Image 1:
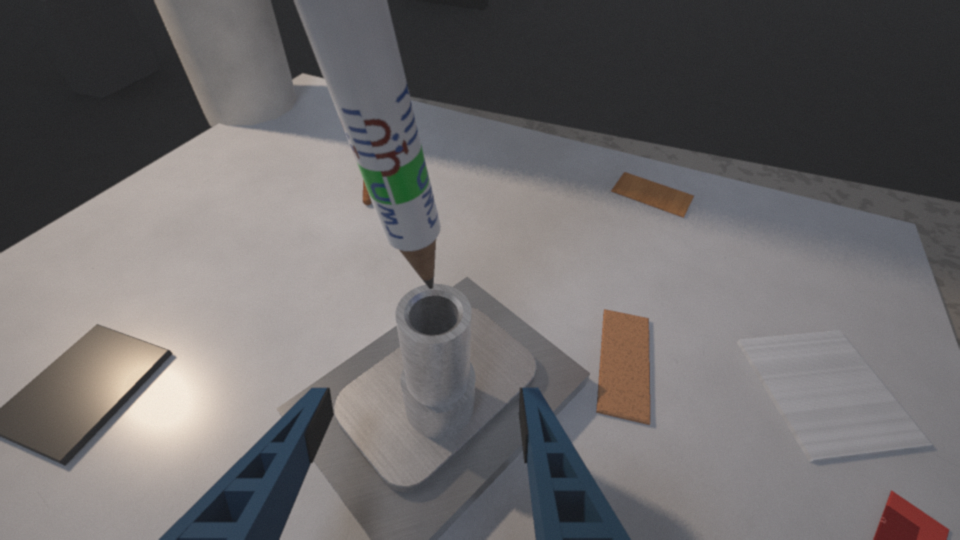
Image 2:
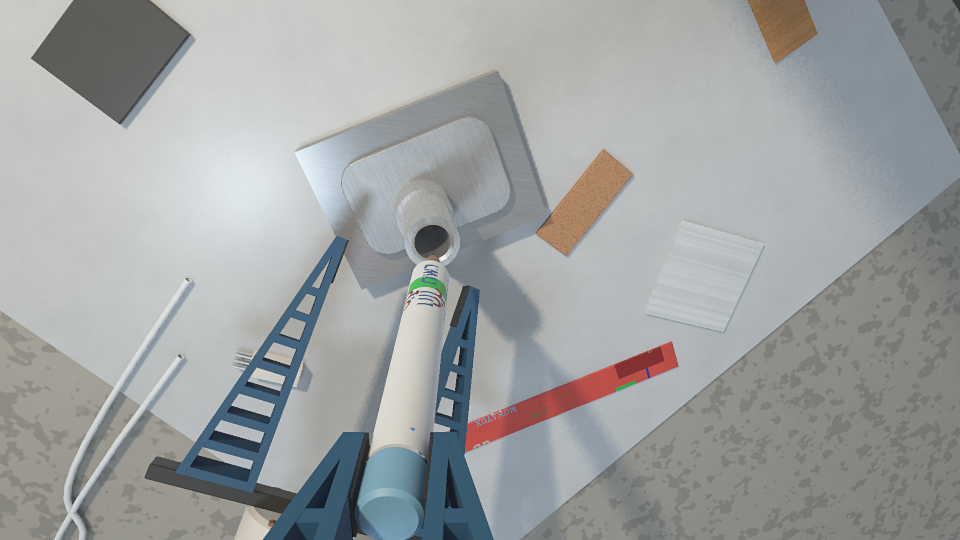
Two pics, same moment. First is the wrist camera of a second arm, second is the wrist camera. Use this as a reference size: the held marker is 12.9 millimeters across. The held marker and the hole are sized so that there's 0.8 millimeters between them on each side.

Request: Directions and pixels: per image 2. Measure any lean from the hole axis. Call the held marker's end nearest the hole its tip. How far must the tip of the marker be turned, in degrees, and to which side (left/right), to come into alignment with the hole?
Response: 9.0 degrees, left
